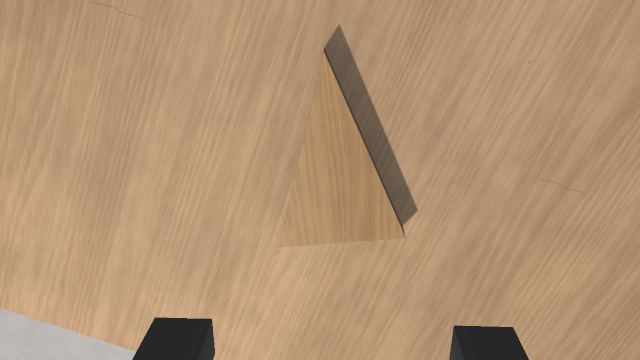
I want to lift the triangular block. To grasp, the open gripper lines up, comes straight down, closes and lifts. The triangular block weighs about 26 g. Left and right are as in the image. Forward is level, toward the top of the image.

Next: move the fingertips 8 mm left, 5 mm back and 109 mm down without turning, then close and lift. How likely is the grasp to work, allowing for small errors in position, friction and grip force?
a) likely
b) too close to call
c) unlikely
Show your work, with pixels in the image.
Open fingertips: (253, 187) and (384, 190)
Their height above the table: 26 mm
Way in: clear.
Between the pads: nothing. They close 12 mm short of it.
Answer: c
